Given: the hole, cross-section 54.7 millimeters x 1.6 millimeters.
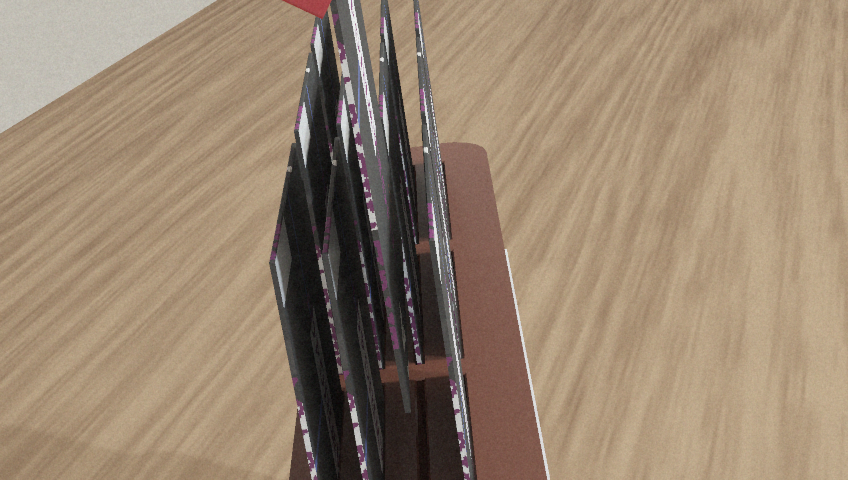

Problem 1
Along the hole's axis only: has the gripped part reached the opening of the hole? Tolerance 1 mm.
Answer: no
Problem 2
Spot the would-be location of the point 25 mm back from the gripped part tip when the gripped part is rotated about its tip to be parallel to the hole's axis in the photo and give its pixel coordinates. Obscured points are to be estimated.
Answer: (382,186)
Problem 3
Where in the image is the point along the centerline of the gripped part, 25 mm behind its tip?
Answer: (381,193)
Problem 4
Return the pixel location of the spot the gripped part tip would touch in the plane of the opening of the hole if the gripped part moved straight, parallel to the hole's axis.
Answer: (424,447)
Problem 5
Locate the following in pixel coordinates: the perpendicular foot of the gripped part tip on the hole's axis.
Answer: (402,324)
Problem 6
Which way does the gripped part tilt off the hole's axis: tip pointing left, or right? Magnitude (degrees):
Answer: 1° right
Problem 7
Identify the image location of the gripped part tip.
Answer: (403,320)
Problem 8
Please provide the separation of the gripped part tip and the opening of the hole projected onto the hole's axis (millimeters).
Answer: 25.5
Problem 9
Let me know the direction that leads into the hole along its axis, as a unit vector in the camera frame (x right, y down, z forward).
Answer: [0.14, 0.91, 0.38]
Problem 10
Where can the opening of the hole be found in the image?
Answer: (422,451)
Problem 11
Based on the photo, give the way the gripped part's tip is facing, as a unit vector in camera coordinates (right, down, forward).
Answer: [0.14, 0.86, 0.48]
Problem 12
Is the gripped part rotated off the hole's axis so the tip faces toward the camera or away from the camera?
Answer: away
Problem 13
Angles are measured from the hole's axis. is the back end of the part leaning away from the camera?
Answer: no
